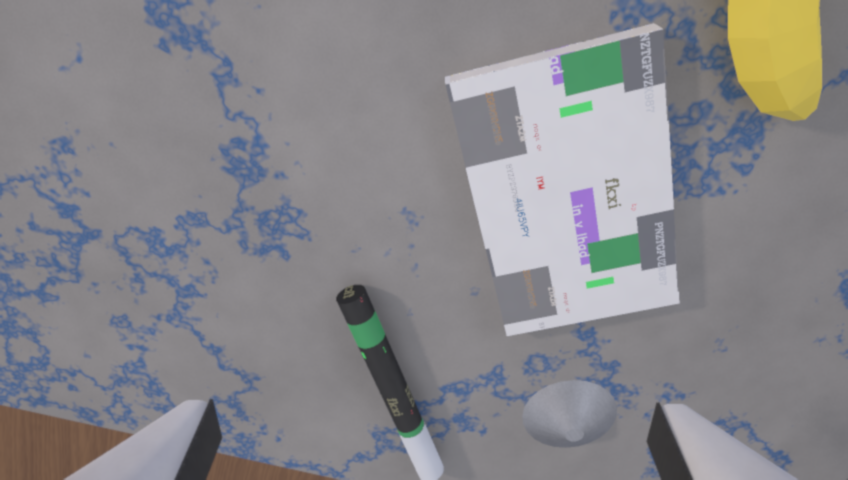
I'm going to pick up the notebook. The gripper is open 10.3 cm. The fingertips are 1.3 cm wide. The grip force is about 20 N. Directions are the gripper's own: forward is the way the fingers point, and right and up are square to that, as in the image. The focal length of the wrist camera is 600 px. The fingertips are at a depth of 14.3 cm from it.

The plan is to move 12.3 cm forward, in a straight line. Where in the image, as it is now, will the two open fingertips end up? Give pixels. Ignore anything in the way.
(310, 194) and (558, 194)

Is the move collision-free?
Yes
